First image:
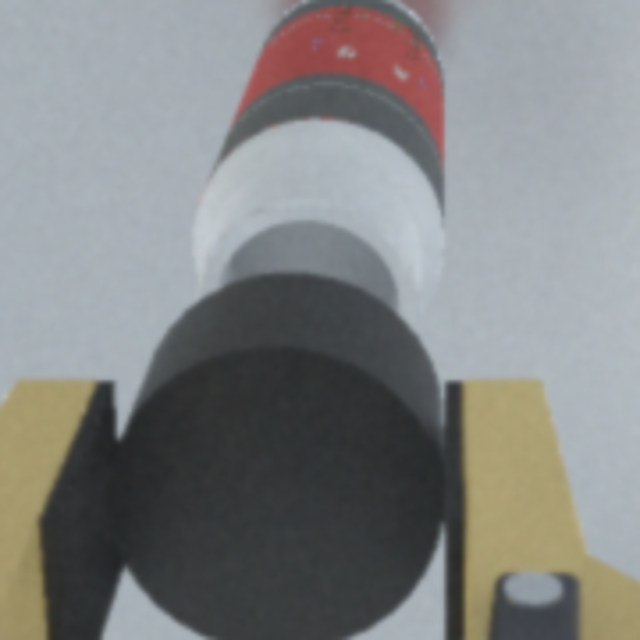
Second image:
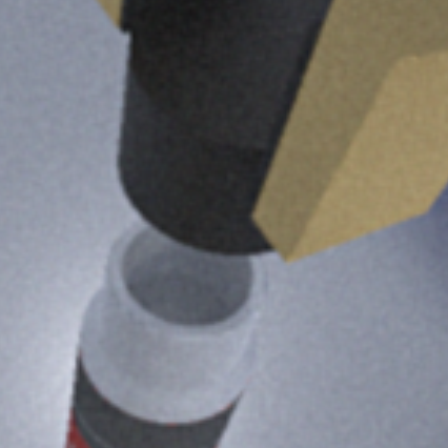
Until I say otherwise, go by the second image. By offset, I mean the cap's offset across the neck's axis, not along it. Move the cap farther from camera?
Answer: No
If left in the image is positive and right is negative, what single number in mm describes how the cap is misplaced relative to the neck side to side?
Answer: -2 mm
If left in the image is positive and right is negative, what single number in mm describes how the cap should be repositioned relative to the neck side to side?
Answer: +2 mm
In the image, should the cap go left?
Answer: Yes
